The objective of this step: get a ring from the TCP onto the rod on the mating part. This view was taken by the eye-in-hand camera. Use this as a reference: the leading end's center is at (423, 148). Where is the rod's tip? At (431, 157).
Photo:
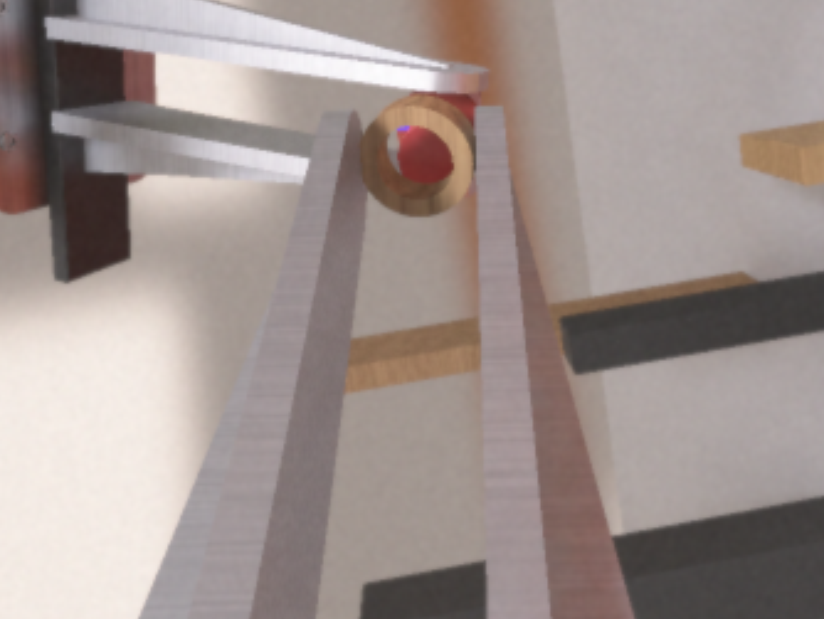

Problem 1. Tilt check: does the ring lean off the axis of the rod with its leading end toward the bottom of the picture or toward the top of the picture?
up

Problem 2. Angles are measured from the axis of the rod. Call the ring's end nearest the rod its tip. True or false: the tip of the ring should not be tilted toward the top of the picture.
True

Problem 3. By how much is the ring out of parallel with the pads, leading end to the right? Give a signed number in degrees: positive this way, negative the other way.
+8

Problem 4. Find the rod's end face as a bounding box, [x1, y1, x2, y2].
[397, 124, 464, 190]

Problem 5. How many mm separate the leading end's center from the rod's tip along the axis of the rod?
Unclear when looking along the axis: probably 2 to 16 mm. A look from the side would help.

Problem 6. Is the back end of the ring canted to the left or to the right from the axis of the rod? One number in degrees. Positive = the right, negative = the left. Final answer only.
-8

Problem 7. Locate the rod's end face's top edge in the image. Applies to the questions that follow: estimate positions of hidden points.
(430, 124)

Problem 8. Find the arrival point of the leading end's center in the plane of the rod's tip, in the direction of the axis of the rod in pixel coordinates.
(426, 140)

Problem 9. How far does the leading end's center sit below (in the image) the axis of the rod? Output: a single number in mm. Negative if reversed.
-3

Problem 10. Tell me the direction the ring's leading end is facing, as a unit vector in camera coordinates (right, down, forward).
[0.14, -0.36, 0.92]
